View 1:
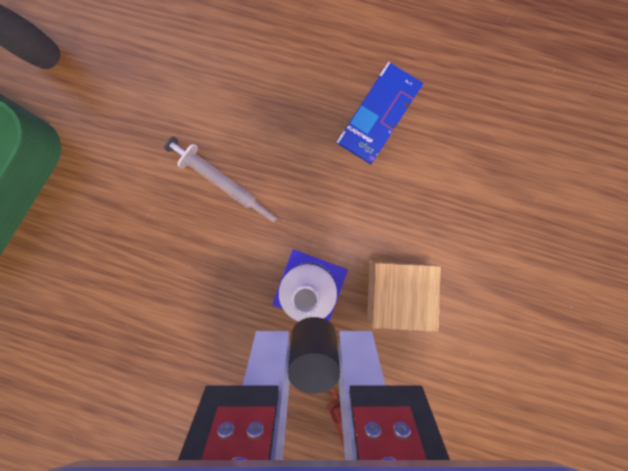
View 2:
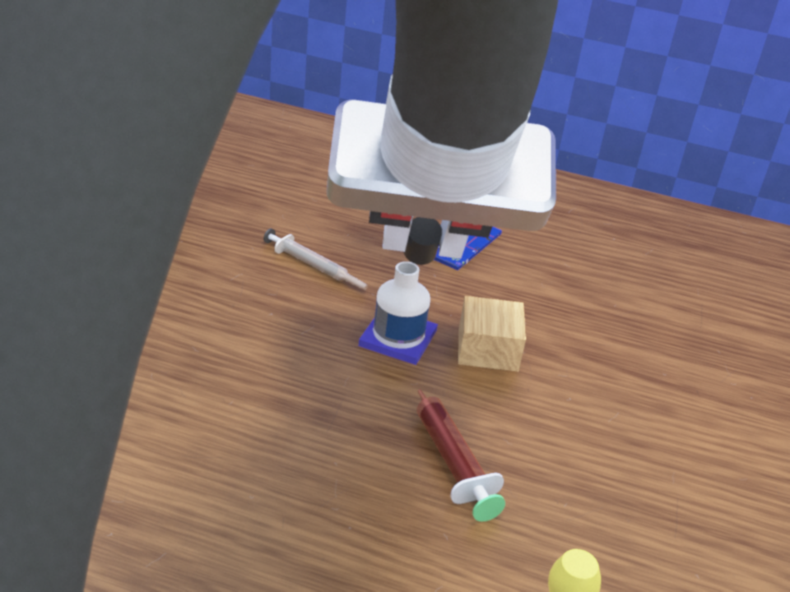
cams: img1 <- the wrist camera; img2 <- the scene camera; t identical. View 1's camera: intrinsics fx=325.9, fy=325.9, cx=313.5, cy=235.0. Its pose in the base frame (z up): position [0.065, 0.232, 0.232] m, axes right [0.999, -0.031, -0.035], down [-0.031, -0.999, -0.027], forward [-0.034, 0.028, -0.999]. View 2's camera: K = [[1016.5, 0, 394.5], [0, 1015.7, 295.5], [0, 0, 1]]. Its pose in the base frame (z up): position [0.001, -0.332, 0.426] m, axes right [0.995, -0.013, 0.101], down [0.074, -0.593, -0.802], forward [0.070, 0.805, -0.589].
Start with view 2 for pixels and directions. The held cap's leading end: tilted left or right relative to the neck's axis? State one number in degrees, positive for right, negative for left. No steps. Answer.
-4
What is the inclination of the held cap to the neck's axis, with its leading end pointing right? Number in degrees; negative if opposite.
-4
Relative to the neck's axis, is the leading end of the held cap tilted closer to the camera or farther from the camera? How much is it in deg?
24° farther
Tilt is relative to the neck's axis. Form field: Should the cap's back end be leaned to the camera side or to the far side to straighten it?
The back end should be leaned 24° to the far side.
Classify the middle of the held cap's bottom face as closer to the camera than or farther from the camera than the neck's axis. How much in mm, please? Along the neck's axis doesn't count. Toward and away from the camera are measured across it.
11.7 mm closer
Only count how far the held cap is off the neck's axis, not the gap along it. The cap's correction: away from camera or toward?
Away from the camera.
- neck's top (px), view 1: (305,300)
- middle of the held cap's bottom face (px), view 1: (313,335)
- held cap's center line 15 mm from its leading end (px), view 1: (313,358)
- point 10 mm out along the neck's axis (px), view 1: (304,303)
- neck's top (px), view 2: (407,268)
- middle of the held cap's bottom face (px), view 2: (419,250)
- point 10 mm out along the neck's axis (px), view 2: (409,255)
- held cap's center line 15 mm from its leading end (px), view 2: (423,237)
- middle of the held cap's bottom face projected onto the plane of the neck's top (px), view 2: (415,279)
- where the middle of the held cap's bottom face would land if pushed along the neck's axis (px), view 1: (315,323)
